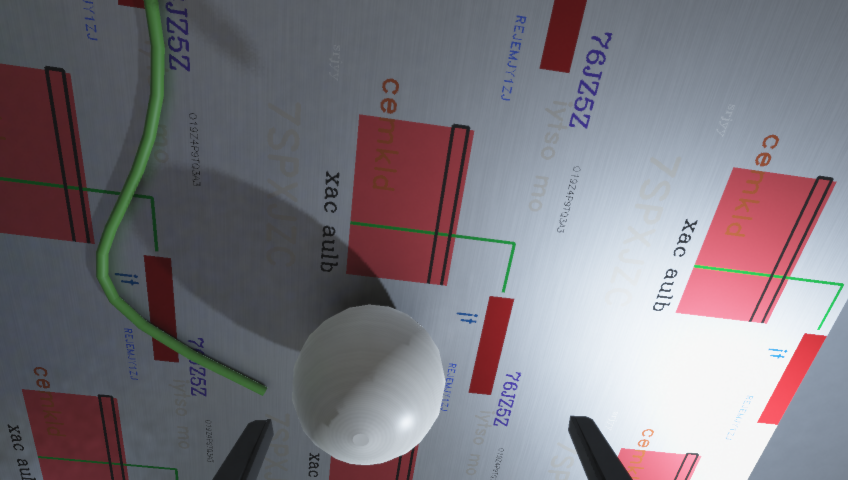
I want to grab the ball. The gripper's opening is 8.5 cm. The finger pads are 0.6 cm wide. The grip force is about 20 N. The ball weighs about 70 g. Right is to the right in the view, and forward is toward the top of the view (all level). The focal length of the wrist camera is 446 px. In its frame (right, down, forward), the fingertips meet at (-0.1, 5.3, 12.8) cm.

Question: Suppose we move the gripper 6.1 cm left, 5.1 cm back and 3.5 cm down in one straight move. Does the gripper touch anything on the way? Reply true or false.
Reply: true
